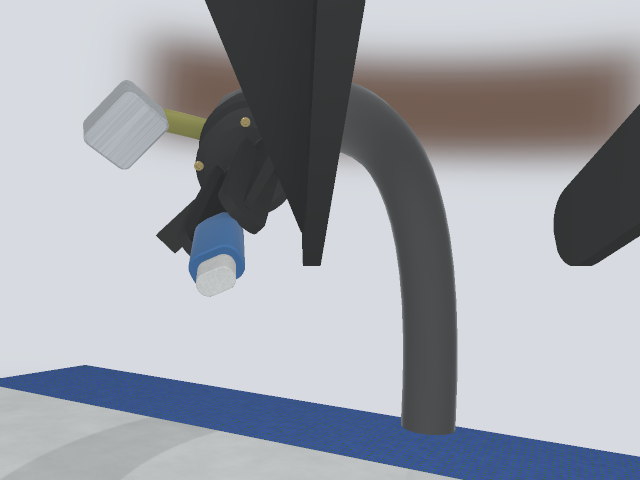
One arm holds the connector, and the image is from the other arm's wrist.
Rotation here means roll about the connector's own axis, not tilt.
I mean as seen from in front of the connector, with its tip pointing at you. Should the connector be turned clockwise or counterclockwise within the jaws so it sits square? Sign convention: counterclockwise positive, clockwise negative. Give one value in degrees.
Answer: 20
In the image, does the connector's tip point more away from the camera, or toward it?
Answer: Toward
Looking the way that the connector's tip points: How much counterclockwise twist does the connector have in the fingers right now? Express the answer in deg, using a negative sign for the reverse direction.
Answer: 20
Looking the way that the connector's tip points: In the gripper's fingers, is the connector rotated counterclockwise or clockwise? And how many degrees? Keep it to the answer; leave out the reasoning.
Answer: 20° counterclockwise
